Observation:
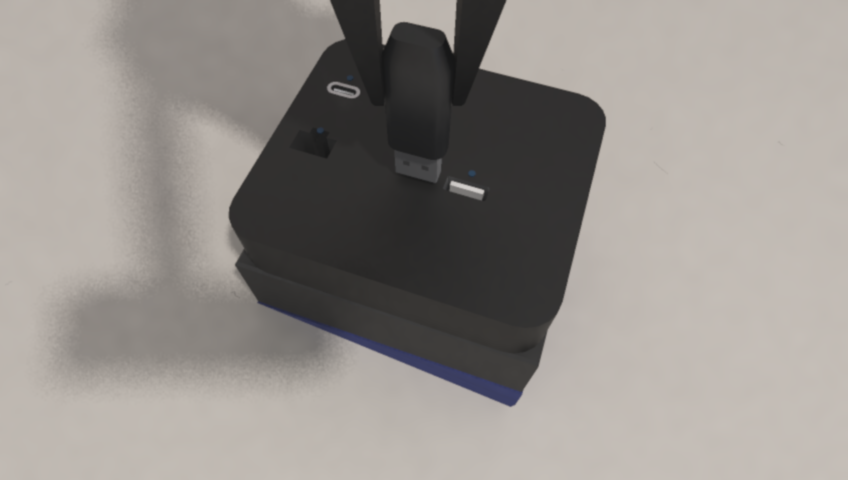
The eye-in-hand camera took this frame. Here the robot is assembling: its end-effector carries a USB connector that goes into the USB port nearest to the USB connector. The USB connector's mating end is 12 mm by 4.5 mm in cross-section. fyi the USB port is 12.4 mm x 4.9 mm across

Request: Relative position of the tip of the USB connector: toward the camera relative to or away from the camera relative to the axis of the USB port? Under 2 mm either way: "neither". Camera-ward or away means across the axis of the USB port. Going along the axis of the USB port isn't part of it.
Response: Away
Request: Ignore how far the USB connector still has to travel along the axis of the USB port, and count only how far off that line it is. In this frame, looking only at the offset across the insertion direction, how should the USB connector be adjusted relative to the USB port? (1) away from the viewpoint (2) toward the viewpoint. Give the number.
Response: 2
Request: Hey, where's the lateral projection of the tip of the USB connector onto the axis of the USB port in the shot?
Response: (467, 183)
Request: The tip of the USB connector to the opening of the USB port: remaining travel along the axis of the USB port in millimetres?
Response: 2.1 mm
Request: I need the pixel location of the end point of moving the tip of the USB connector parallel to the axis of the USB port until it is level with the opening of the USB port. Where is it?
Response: (418, 176)
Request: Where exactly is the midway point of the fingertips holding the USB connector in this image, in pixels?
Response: (418, 95)
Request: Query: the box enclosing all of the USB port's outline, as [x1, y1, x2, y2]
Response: [442, 175, 490, 201]
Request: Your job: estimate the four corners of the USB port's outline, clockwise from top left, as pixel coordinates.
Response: (448, 175), (490, 187), (485, 201), (442, 189)
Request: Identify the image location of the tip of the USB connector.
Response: (418, 171)
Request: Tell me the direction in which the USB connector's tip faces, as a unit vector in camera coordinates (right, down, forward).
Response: [0.00, 0.48, 0.87]
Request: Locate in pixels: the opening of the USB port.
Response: (466, 188)
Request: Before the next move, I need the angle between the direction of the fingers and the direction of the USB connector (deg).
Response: 0
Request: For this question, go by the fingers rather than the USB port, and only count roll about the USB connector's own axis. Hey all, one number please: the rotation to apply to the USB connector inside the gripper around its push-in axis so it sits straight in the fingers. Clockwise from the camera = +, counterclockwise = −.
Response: -18°
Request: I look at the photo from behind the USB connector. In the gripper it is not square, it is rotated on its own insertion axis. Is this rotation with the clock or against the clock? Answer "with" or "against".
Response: with
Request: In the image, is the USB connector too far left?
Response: Yes
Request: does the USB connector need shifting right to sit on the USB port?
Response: yes
